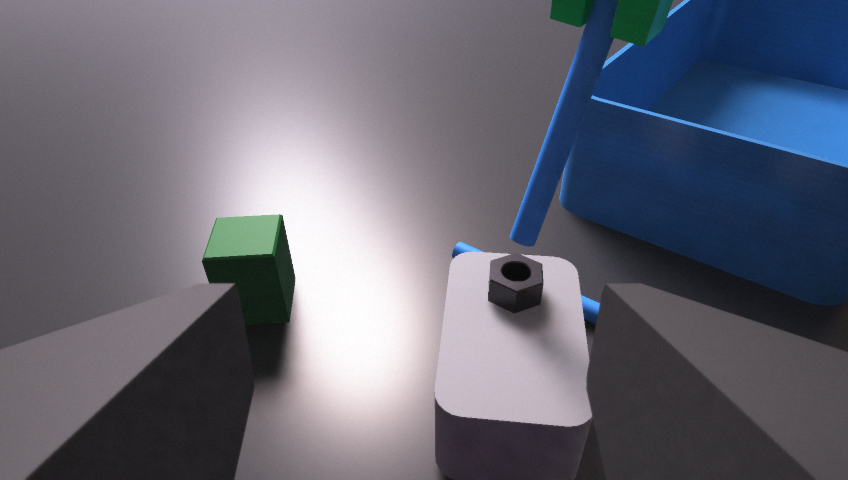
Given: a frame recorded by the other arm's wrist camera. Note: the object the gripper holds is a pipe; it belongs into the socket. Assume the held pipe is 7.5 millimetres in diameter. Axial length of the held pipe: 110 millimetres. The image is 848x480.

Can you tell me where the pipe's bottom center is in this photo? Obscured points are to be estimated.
[522, 240]

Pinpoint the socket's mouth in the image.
[516, 271]

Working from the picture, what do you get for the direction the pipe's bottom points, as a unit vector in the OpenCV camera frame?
[-0.26, 0.88, 0.41]

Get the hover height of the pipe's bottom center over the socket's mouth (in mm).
11.7 mm

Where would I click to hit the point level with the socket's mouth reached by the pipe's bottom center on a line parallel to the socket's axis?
[518, 270]

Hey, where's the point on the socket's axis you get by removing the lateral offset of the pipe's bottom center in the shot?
[519, 240]

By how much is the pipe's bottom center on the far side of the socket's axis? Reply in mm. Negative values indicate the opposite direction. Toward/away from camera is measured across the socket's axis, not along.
0.3

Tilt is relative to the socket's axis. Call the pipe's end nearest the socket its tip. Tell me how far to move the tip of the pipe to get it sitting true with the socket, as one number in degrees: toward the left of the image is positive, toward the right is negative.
-12.8°

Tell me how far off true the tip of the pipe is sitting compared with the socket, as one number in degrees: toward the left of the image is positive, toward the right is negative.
12.8°

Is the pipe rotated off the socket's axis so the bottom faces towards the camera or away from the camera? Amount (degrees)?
towards, 17.0 degrees

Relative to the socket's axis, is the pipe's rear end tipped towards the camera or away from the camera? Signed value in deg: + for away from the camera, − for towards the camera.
17.0

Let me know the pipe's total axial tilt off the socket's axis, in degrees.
21.1 degrees
